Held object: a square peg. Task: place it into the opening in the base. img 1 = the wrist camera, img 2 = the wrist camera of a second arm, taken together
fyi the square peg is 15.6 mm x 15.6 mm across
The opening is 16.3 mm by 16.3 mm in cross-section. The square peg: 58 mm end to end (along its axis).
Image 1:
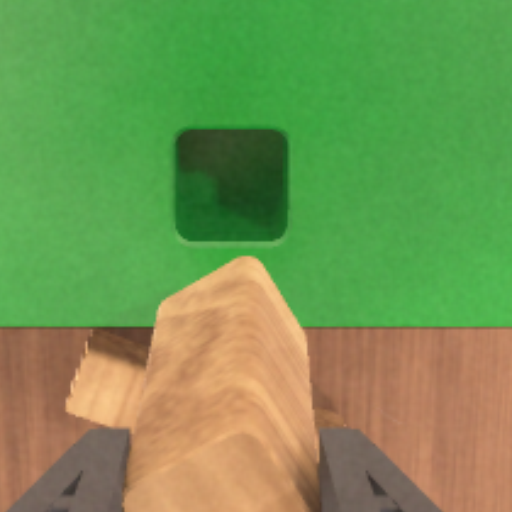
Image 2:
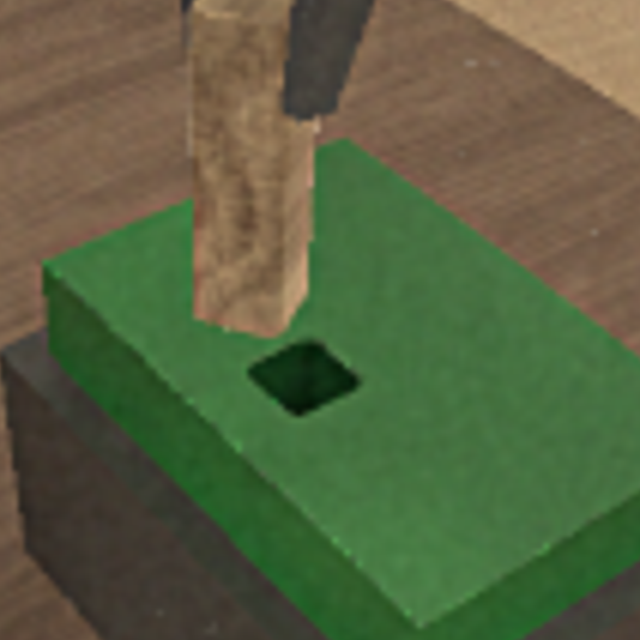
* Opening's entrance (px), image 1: (231, 187)
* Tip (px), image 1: (232, 326)
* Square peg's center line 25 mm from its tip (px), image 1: (228, 396)
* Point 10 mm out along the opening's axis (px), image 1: (231, 204)
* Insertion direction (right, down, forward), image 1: [0.00, -0.39, 0.92]
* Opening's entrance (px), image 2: (303, 373)
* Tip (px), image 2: (250, 303)
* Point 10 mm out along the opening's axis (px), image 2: (306, 333)
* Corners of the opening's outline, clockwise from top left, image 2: (240, 366), (310, 333), (366, 381), (296, 417)
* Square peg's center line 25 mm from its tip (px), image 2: (253, 180)
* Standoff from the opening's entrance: 23.3 mm
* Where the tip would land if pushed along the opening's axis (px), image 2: (246, 402)
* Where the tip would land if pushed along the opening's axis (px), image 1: (231, 275)
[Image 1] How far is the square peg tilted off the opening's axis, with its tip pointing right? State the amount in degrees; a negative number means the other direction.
1.2
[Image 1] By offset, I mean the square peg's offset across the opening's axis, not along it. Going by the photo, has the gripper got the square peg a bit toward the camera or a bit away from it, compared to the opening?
A bit away from the camera, 13.0 mm.
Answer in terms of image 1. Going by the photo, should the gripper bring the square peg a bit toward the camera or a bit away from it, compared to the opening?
A bit toward the camera, 13.0 mm.
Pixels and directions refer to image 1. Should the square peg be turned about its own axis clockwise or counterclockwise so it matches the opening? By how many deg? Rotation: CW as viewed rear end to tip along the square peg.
31.0° clockwise
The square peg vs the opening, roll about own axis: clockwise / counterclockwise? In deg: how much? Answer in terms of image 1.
31.0° counterclockwise
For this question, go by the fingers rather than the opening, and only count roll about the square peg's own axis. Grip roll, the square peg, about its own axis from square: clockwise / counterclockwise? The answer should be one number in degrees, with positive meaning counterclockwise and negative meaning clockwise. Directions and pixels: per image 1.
31.0
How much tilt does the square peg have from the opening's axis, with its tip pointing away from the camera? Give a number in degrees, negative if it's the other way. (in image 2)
-0.9
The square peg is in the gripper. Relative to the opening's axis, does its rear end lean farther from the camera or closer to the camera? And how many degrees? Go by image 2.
0.9° farther
